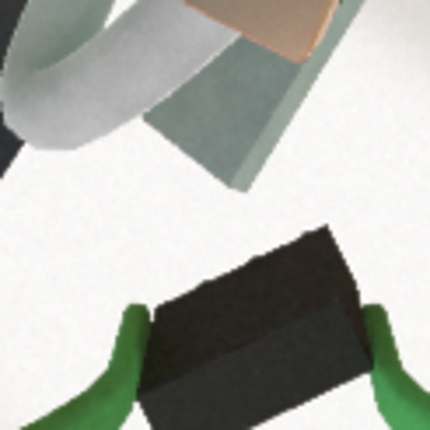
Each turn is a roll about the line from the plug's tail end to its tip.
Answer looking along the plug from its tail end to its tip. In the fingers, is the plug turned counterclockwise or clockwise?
counterclockwise
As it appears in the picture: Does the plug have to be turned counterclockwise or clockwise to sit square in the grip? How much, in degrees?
clockwise, 26 degrees
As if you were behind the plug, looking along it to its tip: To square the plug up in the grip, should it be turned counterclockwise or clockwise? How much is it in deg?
clockwise, 26 degrees
